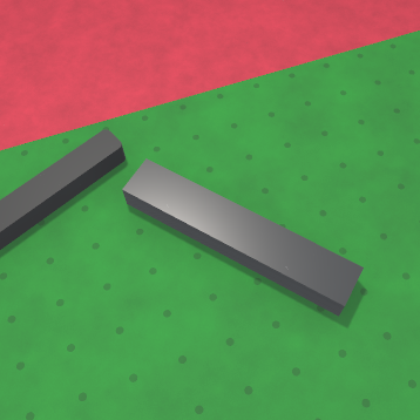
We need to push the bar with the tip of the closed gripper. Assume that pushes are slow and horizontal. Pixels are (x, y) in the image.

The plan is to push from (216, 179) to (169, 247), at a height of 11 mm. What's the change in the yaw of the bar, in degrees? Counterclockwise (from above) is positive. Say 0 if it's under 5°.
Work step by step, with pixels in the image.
In the image, it goes mostly down.
The center of mass is at (238, 233).
The push's line passes left of the center of mass.
Pushing down, left of the center of mass, turns it counterclockwise.
Answer: 31
